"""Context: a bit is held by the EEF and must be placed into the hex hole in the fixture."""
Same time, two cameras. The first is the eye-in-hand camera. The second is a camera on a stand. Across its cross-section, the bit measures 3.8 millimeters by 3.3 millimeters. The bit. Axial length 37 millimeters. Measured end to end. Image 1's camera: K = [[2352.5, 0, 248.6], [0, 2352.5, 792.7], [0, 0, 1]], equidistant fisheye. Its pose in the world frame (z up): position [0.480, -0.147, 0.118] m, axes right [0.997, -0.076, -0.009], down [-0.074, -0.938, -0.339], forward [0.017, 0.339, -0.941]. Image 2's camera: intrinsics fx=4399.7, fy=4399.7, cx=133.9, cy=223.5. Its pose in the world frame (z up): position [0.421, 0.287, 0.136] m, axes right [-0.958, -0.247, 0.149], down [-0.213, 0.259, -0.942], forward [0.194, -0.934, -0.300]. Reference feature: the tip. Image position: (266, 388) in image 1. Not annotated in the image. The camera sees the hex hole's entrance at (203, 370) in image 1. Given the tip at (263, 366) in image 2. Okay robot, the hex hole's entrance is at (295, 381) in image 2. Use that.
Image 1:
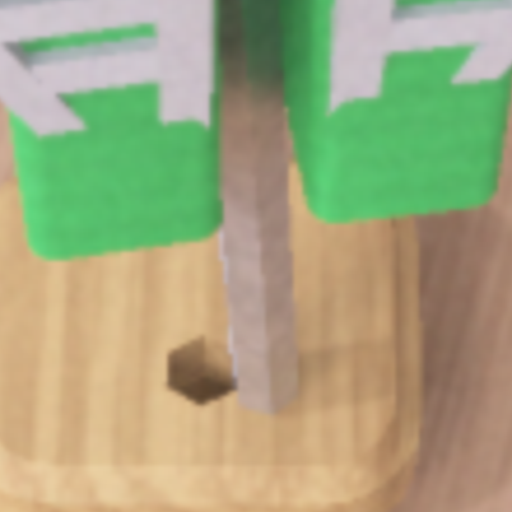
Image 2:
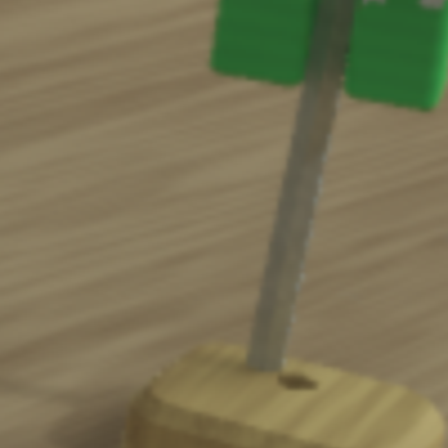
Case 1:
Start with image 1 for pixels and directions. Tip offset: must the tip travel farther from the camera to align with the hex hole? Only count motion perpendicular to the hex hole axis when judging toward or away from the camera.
Yes
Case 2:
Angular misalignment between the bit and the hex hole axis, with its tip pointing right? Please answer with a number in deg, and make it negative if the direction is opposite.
2
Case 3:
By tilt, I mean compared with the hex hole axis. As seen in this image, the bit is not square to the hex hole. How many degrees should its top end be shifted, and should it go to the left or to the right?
2 degrees, to the right
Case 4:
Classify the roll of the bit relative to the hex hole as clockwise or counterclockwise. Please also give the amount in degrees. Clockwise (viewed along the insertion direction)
10° counterclockwise
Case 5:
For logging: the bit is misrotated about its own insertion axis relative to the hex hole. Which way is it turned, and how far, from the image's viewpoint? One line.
counterclockwise 10 degrees
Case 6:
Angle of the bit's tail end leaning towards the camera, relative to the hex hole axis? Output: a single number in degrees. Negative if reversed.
1
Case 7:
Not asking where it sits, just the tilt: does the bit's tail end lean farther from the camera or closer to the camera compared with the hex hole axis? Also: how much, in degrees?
1° closer
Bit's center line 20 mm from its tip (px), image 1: (251, 184)
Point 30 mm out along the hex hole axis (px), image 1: (185, 31)
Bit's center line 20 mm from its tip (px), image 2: (307, 158)
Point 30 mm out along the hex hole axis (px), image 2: (350, 64)
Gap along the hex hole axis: 0.2 mm
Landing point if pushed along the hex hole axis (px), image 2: (263, 368)
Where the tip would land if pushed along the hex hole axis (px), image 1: (266, 389)
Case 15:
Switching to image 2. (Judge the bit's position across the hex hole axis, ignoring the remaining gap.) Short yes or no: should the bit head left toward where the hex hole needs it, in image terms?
No
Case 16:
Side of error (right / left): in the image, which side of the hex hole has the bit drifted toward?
Left
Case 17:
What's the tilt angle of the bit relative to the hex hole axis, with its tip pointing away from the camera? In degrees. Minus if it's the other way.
0
